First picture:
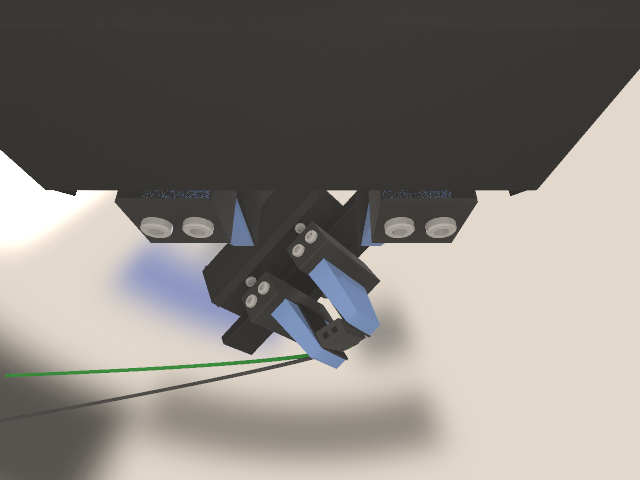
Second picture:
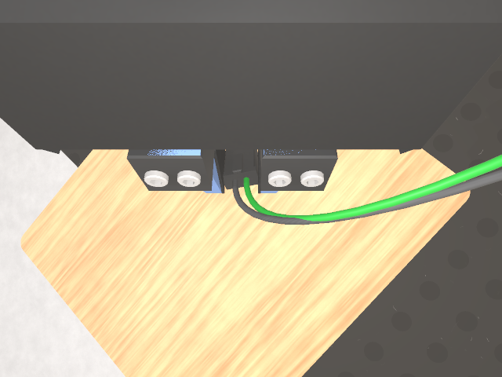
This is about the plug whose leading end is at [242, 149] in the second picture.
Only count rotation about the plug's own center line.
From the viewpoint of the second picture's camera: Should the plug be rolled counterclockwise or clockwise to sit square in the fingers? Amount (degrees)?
clockwise, 14°
